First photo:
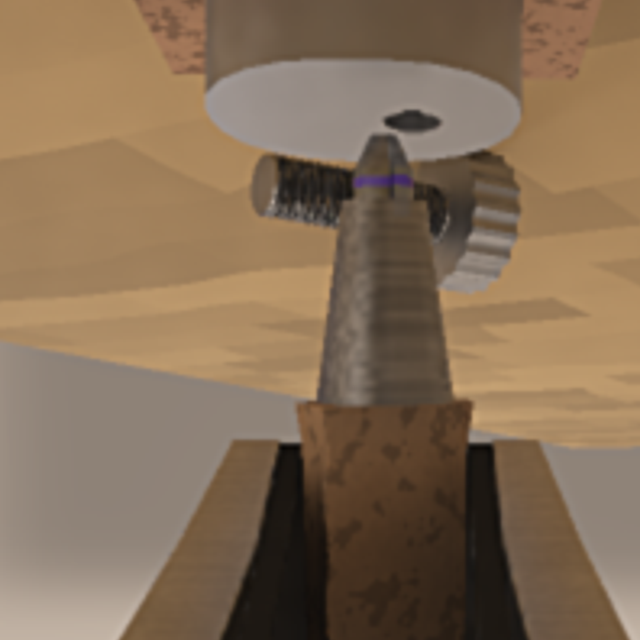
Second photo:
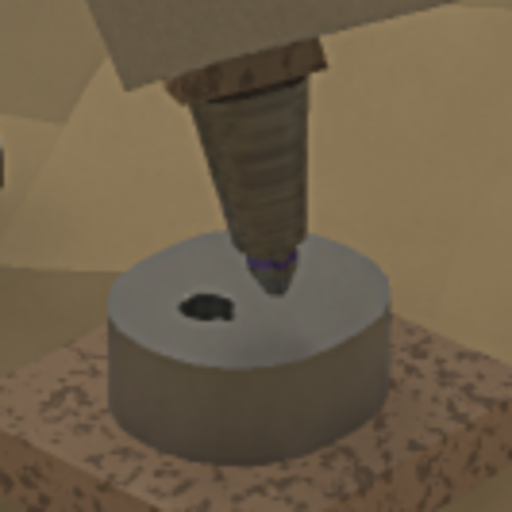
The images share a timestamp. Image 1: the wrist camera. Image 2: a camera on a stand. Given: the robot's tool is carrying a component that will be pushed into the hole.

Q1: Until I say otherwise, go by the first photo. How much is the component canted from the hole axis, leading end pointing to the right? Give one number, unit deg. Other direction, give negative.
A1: -1.0
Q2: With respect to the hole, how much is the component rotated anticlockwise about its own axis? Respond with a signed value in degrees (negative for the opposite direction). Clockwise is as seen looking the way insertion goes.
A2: -28.4
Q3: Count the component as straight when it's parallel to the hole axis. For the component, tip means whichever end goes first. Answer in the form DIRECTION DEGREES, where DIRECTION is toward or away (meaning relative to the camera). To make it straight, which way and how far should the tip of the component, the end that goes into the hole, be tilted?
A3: away 10.2
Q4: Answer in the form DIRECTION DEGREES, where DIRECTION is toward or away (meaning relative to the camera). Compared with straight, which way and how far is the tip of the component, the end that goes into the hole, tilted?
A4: toward 10.2
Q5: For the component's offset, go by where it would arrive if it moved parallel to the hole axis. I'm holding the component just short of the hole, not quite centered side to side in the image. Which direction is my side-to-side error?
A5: Leftward.
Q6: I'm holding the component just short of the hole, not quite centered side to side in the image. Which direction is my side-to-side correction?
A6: Rightward.
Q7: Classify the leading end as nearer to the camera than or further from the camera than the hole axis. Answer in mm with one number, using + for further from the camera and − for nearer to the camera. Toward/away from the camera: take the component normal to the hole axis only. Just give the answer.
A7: -6.8
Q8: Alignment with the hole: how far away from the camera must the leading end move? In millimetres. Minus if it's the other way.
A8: 6.8
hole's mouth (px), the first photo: (412, 123)
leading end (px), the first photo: (383, 135)
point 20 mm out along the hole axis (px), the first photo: (409, 356)
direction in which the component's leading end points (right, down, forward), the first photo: [0.00, -0.98, -0.22]
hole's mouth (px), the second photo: (206, 306)
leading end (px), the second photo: (277, 290)
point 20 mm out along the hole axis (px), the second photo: (206, 117)
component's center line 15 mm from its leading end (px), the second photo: (255, 142)
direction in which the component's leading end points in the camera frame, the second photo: [0.11, 0.96, 0.27]
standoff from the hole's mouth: 3.3 mm
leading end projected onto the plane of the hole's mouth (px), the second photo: (277, 321)
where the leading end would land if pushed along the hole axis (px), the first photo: (383, 93)
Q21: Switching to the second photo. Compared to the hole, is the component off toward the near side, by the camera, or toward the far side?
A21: Toward the near side, 3.1 mm.
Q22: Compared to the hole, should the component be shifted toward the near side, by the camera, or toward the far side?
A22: Toward the far side, 3.1 mm.
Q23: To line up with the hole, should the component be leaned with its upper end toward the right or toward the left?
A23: Its upper end should be leaned toward the right.
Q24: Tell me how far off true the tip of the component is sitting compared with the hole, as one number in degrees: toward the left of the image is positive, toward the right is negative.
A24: -7.9°
